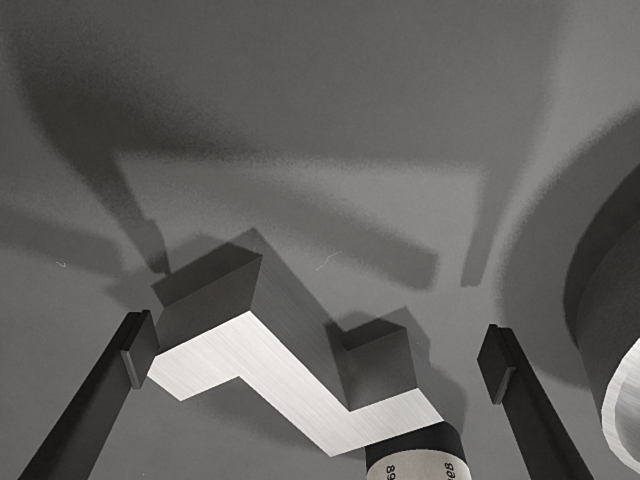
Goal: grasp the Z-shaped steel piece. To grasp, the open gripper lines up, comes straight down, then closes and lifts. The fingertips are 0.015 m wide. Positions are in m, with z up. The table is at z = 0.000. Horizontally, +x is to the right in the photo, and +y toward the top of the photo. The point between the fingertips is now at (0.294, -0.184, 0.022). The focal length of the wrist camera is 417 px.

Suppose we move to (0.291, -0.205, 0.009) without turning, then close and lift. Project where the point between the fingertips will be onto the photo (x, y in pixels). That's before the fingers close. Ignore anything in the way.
(311, 348)

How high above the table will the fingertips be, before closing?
0.009 m

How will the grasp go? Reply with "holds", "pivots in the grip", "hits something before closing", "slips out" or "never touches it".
hits something before closing

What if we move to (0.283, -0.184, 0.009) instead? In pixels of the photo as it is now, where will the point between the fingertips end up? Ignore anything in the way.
(285, 303)

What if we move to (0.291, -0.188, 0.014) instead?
(309, 323)

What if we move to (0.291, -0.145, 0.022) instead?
(306, 218)
